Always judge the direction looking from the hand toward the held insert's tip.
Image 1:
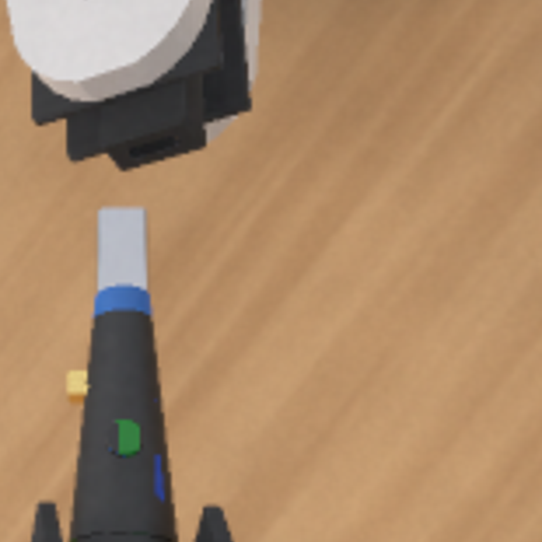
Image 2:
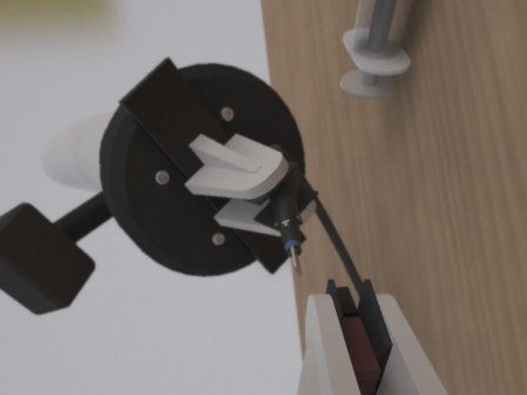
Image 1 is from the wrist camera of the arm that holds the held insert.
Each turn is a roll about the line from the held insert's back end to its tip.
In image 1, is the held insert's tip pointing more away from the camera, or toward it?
away
